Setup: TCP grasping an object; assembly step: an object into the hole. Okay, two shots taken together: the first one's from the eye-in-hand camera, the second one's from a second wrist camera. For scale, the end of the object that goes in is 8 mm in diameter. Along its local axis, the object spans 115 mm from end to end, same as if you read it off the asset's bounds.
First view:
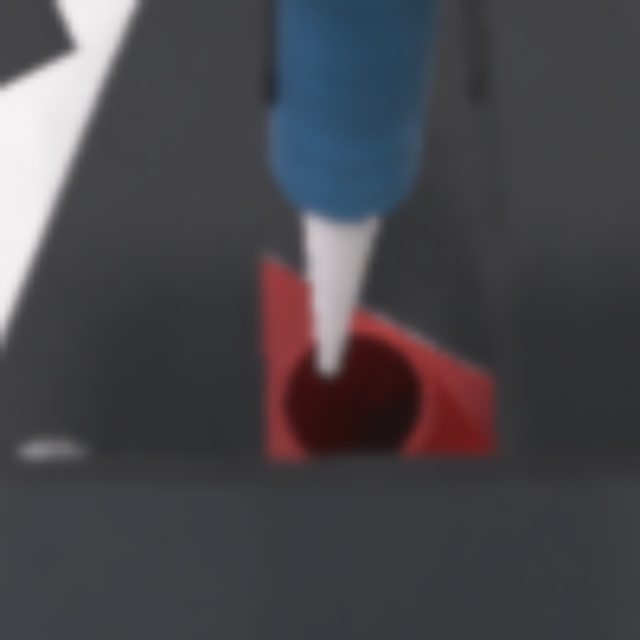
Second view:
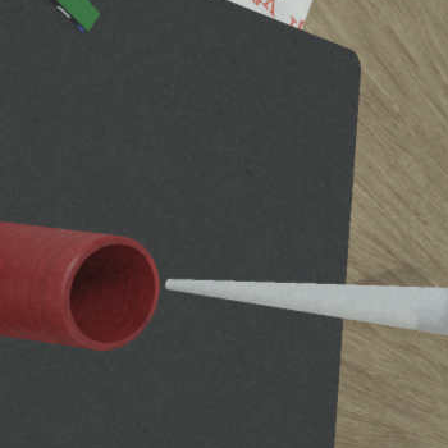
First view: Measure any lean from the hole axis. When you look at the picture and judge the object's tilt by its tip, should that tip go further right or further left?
The tip should go further right.
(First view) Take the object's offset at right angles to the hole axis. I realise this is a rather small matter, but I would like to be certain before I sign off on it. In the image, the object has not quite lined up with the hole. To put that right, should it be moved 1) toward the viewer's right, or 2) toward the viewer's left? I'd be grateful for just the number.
1
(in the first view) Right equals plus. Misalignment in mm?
-1.1 mm
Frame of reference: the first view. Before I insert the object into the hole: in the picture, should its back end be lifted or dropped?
Dropped
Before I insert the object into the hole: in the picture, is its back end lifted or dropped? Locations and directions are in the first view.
Lifted
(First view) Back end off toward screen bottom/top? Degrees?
Toward screen top, 12.2°
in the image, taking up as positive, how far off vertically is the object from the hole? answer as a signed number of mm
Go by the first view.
+2.4 mm
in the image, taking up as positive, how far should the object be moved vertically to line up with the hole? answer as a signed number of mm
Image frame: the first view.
-2.4 mm
